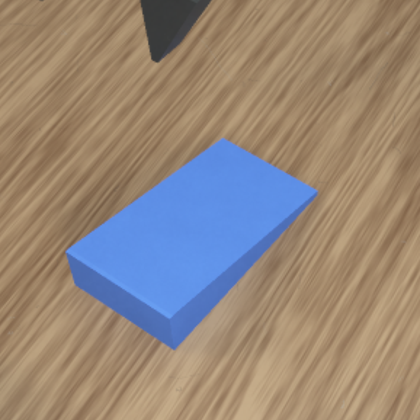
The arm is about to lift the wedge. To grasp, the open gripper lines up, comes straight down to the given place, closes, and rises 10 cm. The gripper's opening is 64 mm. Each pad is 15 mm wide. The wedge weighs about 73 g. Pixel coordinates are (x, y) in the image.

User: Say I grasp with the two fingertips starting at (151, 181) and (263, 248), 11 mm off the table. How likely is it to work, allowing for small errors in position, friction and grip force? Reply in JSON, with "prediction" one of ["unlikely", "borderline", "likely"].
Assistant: {"prediction": "borderline"}
